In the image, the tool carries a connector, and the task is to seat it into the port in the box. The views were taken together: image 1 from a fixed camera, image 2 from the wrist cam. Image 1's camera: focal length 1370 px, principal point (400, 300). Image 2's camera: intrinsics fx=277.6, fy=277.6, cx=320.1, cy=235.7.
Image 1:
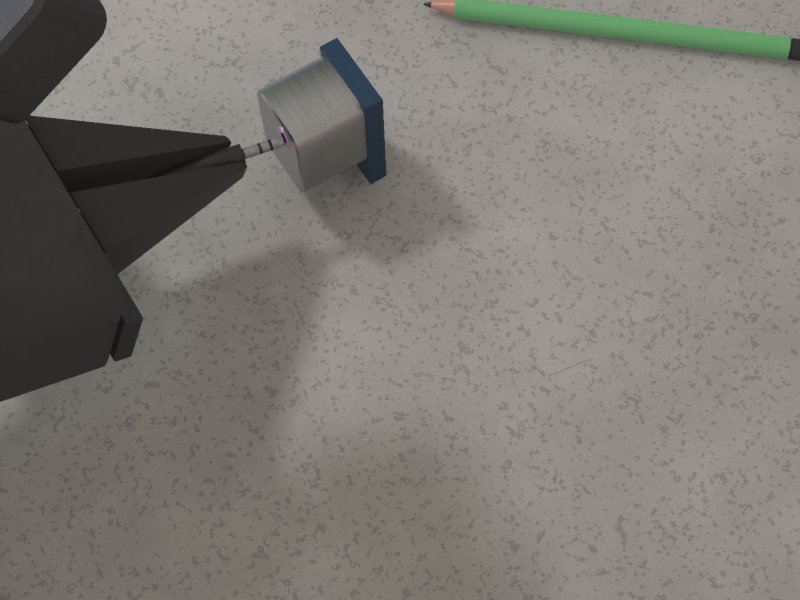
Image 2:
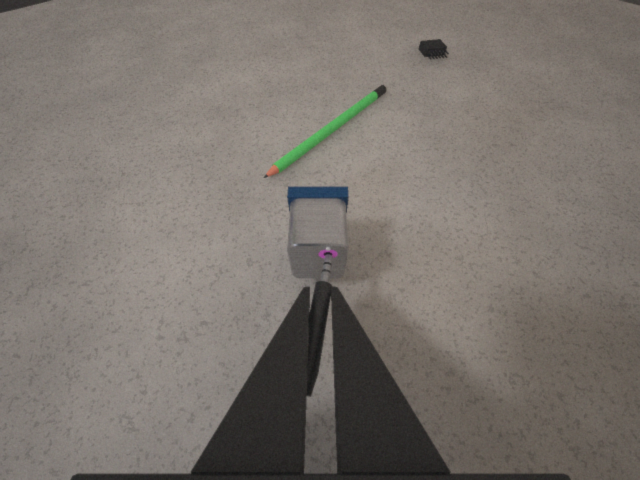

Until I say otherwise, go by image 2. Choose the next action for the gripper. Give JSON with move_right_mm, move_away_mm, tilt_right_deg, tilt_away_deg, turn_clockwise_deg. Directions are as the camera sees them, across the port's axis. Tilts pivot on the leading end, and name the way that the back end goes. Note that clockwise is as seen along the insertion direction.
{"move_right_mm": -0.4, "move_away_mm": -0.7, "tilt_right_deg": 10, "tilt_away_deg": 3, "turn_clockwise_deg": 0}
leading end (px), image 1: (284, 140)
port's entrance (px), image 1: (284, 137)
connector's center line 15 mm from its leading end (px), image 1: (239, 155)
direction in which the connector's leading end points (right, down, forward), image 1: [0.93, -0.33, 0.19]
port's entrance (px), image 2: (328, 254)
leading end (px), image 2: (329, 255)
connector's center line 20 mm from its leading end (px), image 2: (321, 298)
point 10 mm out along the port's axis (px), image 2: (328, 275)
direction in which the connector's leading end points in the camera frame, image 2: [0.17, -0.81, 0.57]
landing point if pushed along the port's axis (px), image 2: (329, 254)
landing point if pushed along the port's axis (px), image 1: (285, 140)
